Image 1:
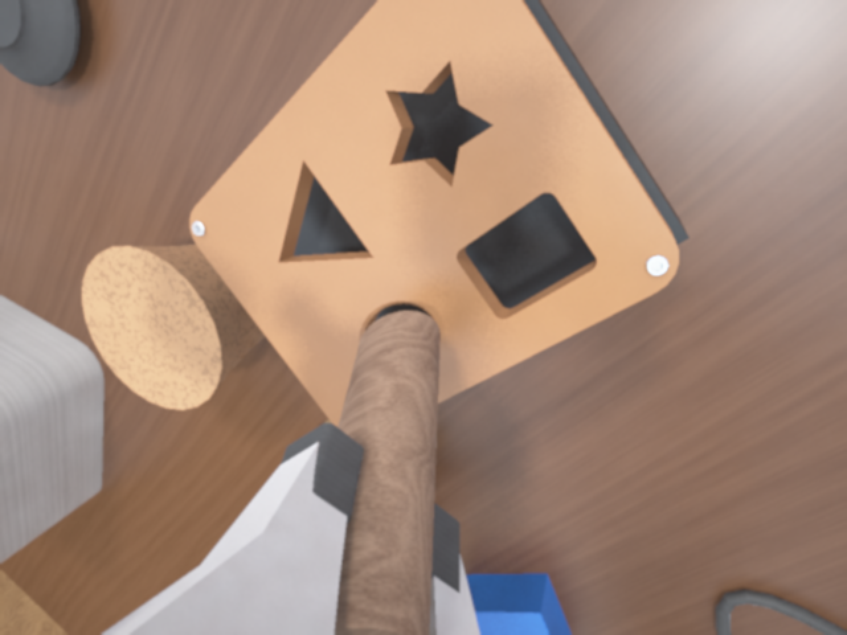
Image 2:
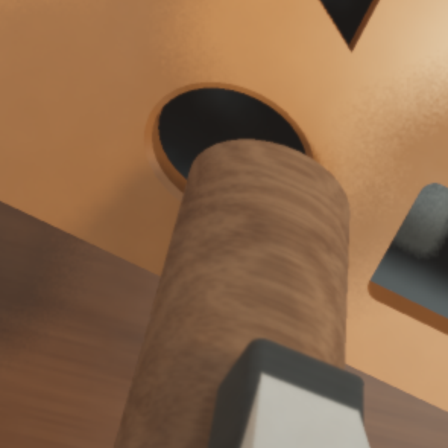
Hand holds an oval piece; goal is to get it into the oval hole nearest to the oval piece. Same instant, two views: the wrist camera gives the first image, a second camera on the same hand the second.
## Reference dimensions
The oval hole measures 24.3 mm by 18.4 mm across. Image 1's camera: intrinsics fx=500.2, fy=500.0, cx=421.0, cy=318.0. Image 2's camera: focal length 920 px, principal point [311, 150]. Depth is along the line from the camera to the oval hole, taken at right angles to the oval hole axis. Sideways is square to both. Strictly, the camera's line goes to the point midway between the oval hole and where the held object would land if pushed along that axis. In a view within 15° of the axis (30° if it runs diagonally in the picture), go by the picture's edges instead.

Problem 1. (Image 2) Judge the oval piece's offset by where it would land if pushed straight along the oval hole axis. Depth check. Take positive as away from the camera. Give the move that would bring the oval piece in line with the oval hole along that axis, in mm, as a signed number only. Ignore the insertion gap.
-1.8
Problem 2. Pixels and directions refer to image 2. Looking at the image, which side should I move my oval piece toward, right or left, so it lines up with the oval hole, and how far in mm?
Left, 6.7 mm
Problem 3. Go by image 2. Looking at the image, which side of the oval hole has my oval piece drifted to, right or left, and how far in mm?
Right, 6.7 mm
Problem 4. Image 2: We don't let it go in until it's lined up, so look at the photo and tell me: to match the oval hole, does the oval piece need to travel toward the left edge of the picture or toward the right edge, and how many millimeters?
Toward the left edge, 6.7 mm
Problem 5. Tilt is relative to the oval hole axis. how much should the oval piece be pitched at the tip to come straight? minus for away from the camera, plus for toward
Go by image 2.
-21°
